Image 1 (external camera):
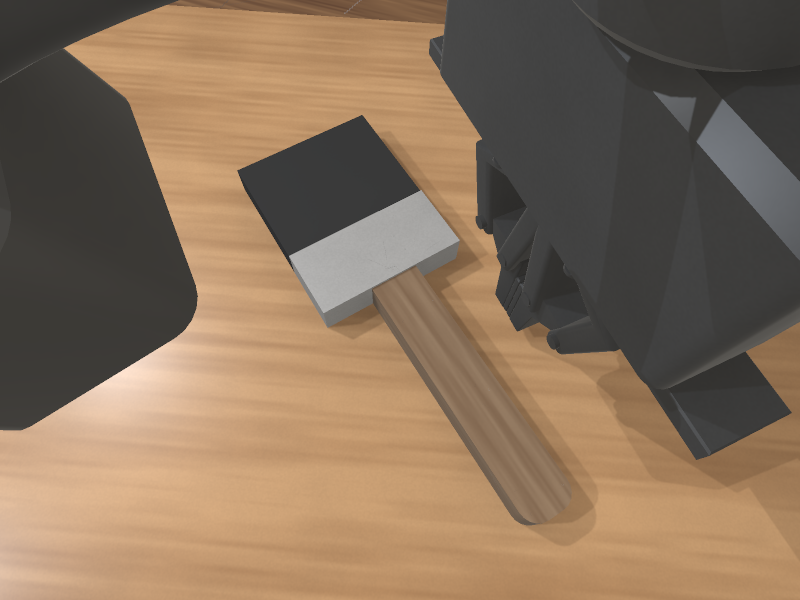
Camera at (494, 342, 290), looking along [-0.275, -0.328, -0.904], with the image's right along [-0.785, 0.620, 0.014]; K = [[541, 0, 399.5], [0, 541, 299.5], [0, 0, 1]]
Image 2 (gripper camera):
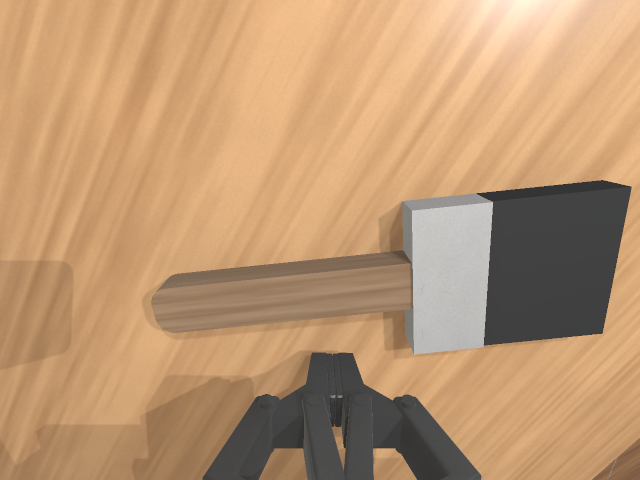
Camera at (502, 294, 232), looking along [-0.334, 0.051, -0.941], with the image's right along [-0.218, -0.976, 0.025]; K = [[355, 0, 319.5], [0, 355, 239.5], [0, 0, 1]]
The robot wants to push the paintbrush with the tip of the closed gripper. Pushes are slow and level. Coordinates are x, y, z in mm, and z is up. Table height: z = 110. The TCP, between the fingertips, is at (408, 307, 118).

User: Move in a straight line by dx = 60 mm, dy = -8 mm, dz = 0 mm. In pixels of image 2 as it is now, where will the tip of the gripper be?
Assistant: (319, 219)

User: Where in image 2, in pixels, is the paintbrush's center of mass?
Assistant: (428, 277)

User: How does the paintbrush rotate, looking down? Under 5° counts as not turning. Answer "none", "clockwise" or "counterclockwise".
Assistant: clockwise
